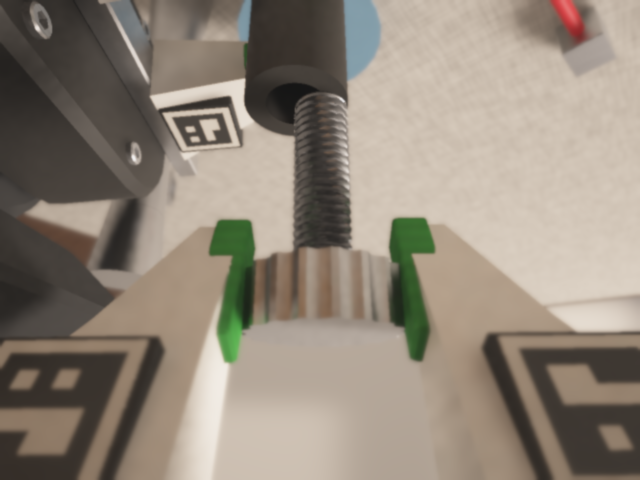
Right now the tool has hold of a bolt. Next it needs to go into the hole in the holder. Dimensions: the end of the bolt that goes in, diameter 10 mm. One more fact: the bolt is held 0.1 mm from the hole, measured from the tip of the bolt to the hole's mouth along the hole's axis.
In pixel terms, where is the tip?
(321, 108)
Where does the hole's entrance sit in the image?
(296, 105)
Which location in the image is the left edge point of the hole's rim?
(265, 104)
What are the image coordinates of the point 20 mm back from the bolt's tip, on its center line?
(322, 204)
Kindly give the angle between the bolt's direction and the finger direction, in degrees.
27 degrees
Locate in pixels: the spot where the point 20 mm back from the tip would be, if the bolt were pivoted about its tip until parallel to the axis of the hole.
(322, 204)
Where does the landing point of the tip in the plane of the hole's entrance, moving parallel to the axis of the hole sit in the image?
(321, 107)
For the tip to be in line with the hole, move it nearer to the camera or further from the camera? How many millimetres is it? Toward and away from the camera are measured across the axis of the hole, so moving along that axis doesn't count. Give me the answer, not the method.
nearer, 0.7 mm
